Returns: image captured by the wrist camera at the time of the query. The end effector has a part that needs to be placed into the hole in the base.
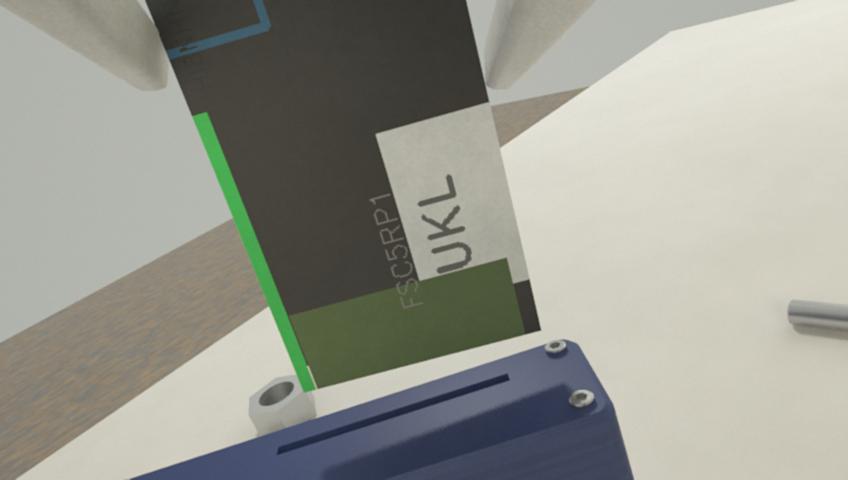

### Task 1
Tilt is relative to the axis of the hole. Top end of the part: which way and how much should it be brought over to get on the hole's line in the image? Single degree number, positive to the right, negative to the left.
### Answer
-4°
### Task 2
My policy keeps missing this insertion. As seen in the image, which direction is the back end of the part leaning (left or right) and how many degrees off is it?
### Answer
Right, 4 degrees
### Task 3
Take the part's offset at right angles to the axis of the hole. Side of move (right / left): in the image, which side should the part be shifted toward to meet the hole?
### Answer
Left
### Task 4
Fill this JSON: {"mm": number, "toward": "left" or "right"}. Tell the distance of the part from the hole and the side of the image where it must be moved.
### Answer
{"mm": 11, "toward": "left"}
